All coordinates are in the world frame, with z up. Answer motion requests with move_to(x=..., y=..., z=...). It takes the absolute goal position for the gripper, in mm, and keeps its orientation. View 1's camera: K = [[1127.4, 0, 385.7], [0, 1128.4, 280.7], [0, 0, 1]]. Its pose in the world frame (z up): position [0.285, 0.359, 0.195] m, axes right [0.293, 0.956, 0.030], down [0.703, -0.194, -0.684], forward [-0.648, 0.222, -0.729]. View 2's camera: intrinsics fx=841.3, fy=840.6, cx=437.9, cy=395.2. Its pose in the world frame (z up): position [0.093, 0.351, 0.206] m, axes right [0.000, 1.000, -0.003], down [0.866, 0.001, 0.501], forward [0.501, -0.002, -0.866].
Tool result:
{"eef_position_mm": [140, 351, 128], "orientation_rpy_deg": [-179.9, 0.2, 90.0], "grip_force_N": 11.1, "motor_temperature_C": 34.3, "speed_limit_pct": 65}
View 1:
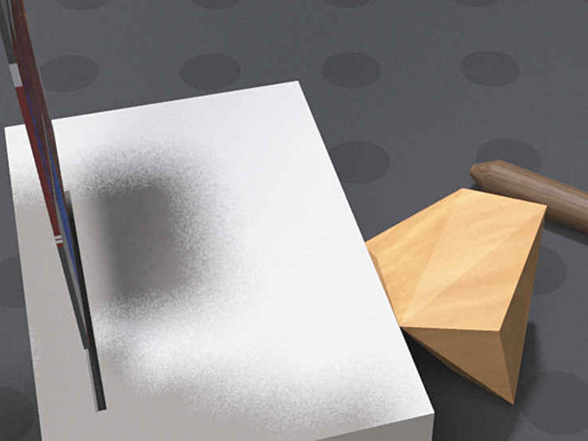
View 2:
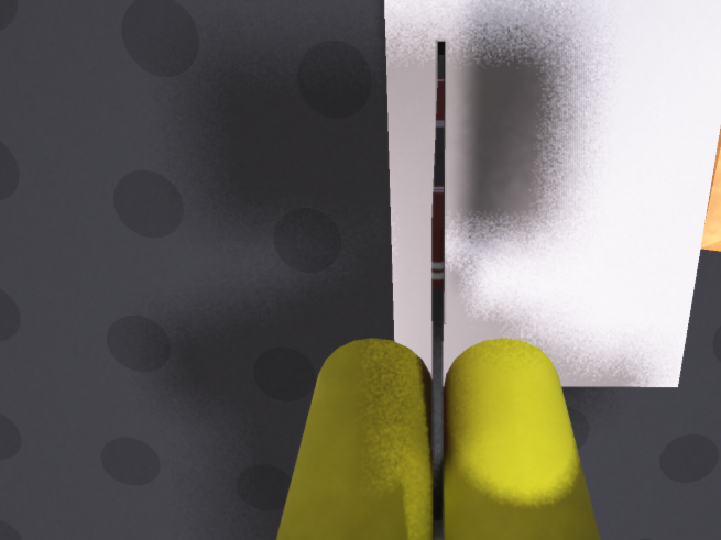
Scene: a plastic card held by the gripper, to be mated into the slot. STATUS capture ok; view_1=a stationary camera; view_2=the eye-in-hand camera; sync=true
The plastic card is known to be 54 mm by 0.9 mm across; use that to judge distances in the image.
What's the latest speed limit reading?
65%
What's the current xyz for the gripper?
[140, 351, 128]
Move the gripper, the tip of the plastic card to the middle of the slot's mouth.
move_to(x=140, y=351, z=114)
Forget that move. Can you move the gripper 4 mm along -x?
move_to(x=136, y=351, z=128)
